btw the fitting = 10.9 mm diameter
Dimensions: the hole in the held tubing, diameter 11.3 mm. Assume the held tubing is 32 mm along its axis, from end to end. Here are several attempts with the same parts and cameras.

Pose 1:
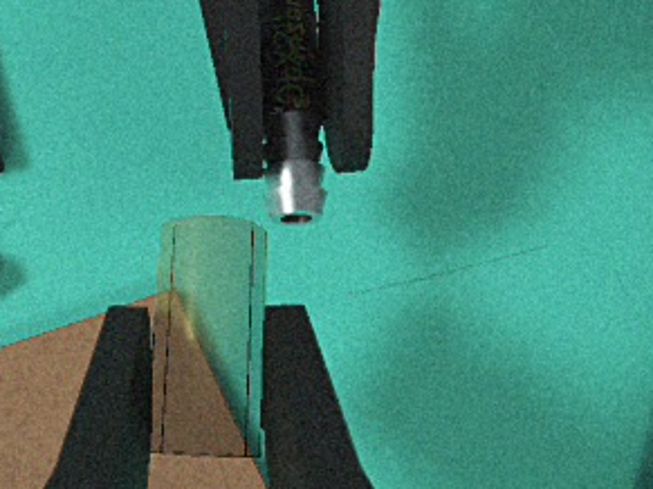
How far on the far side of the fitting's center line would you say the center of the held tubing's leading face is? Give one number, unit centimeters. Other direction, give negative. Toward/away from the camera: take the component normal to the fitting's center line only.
-1.60

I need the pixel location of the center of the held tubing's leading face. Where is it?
[213, 230]

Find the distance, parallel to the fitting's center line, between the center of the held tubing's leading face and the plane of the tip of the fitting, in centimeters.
0.62 cm

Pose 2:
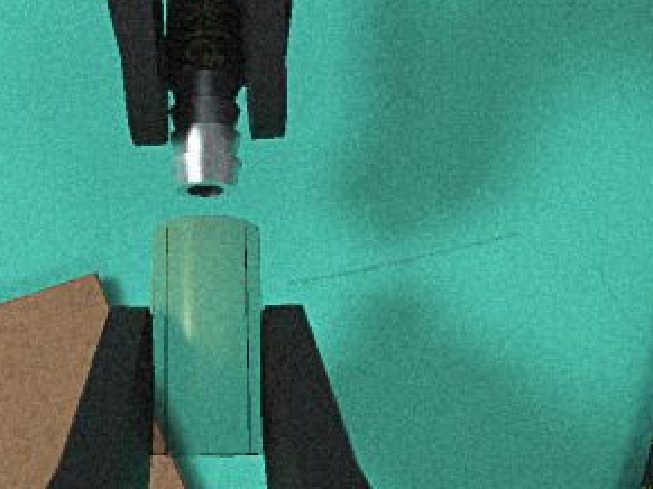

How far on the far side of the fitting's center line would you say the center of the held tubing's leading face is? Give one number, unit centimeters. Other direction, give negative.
0.00

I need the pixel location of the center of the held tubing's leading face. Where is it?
[206, 230]

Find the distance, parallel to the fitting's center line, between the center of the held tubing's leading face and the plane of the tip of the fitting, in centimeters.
0.60 cm

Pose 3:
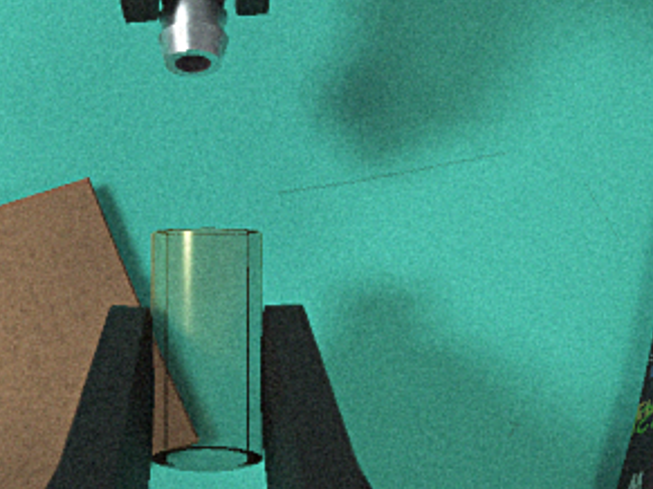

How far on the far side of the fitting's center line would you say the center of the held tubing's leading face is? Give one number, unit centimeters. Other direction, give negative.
0.13

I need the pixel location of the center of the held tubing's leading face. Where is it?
[207, 232]

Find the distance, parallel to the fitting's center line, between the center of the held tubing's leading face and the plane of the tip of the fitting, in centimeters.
2.57 cm

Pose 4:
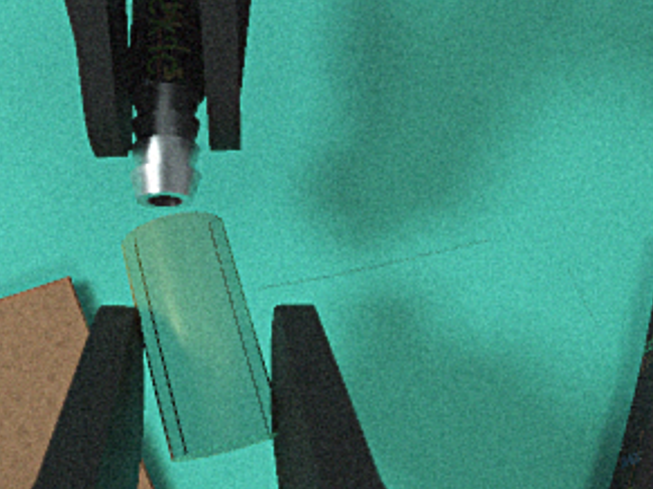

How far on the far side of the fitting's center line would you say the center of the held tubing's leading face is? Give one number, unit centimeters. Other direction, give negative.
-0.20

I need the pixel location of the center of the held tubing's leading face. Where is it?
[172, 234]

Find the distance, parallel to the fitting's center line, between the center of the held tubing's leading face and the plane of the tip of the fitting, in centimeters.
0.58 cm

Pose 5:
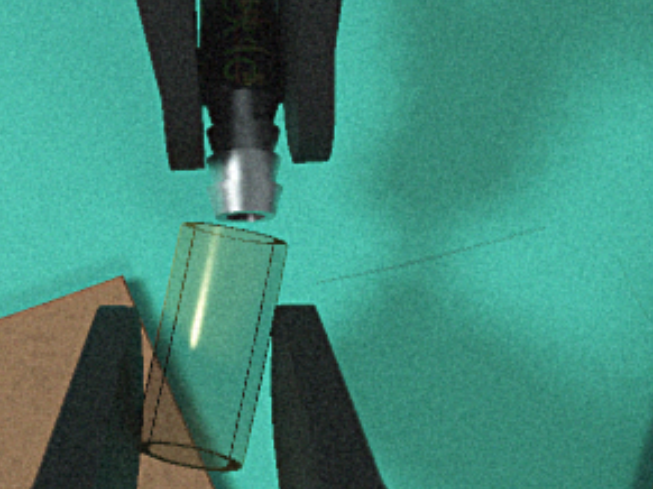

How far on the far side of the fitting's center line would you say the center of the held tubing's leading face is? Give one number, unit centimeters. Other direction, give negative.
-0.10

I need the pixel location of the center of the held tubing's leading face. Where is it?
[234, 233]

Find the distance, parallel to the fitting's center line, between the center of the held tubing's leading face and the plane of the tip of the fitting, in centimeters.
0.25 cm

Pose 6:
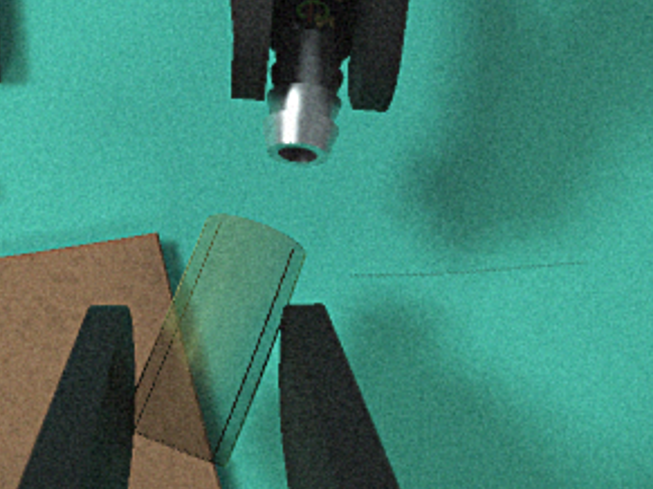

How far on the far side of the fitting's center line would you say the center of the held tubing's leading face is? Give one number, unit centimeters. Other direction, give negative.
0.72

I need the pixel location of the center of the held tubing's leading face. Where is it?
[256, 237]

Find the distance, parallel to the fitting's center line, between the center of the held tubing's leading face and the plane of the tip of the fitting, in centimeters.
1.05 cm

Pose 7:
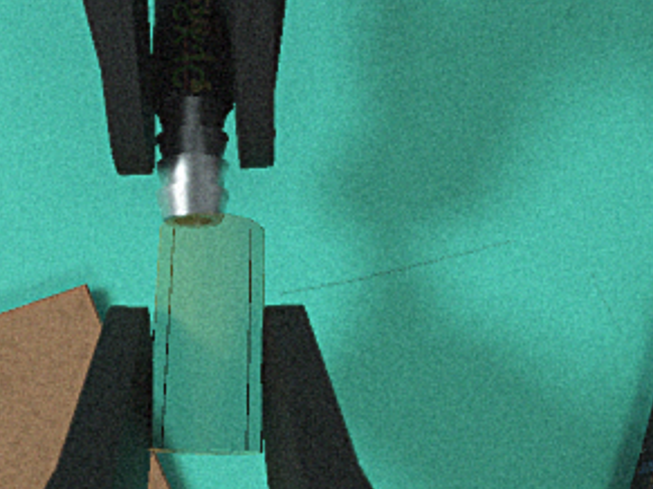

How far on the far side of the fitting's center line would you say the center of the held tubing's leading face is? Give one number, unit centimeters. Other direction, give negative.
0.12

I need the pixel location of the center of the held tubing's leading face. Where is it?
[212, 230]

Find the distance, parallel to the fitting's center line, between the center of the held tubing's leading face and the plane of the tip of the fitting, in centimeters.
0.11 cm

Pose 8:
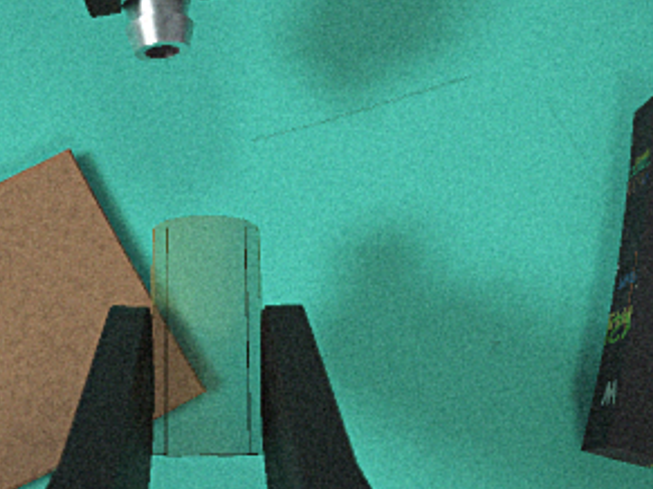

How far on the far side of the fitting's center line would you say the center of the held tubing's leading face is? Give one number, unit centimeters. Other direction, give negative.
-0.10

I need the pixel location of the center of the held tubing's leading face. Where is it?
[206, 230]

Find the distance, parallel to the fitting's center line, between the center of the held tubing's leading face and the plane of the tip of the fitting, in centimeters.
2.82 cm
